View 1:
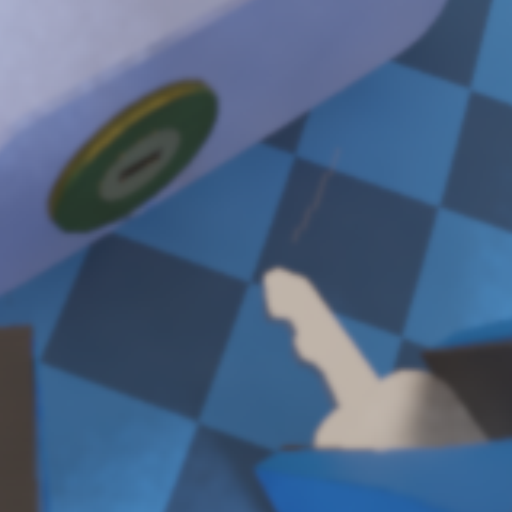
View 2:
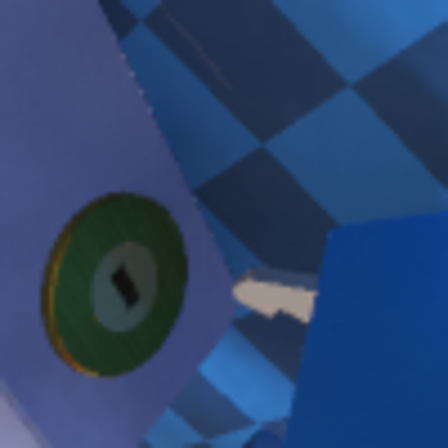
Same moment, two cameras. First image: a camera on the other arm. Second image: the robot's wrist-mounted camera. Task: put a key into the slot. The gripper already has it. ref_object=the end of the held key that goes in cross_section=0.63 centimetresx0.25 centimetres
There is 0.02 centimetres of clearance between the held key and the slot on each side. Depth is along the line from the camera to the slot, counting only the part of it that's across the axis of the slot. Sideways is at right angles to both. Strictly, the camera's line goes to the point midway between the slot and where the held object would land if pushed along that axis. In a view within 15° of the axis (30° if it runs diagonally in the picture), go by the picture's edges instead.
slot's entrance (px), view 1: (140, 164)
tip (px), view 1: (268, 276)
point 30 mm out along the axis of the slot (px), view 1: (294, 347)
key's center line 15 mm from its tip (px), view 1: (340, 377)
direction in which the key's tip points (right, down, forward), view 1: [-0.50, -0.74, 0.44]
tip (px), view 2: (239, 287)
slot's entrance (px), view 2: (125, 287)
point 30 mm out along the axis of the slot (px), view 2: (304, 330)
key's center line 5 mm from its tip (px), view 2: (273, 293)
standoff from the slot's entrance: 20.6 mm
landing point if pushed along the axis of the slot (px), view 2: (118, 259)
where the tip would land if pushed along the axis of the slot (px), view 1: (164, 154)

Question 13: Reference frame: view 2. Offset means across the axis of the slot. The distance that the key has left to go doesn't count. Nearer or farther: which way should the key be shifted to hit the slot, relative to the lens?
Farther

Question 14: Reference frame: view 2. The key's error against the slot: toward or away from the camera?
Toward

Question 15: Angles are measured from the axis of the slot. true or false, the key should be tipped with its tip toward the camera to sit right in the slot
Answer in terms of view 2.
false

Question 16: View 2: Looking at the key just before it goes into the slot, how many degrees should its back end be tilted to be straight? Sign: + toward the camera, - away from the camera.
+5°

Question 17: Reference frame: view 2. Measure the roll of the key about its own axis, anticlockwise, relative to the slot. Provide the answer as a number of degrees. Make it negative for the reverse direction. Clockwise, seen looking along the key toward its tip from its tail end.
0

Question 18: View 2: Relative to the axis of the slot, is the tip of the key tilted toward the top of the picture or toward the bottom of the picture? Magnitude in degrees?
3° down

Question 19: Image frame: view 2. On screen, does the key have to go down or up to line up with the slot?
Down

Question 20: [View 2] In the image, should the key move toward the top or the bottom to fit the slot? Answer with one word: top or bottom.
bottom

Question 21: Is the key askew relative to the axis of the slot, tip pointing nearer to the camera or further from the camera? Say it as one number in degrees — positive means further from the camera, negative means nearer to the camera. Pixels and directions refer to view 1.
-4

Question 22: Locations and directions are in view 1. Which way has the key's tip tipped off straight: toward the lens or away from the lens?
Toward the lens, by 4°.

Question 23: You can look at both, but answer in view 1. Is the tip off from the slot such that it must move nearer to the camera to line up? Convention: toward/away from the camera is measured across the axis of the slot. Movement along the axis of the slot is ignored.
yes

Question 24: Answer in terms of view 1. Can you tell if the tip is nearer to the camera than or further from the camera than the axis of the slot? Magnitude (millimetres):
2.9 mm further
